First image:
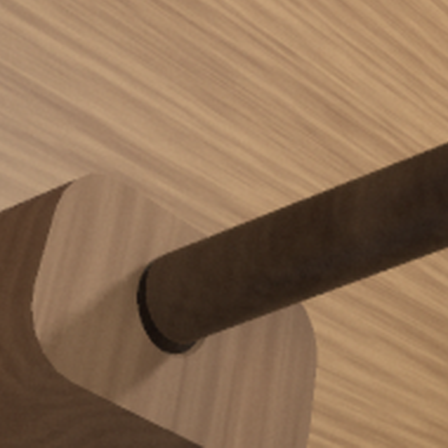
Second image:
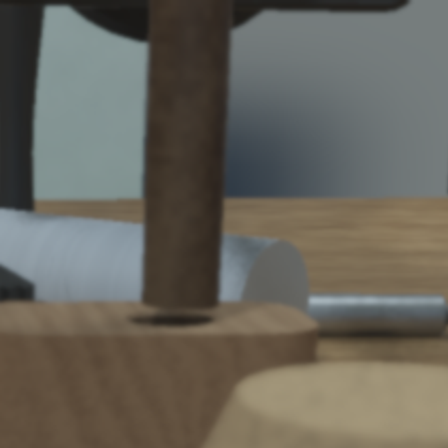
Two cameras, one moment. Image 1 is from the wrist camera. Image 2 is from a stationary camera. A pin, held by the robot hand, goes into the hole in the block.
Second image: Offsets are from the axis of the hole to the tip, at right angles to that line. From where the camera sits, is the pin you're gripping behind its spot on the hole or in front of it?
Behind
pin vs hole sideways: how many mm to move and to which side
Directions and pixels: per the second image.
2 mm, left
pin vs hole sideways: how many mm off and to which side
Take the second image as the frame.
2 mm, right
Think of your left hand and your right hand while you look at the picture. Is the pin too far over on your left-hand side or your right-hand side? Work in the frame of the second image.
It's too far over on the right-hand side.
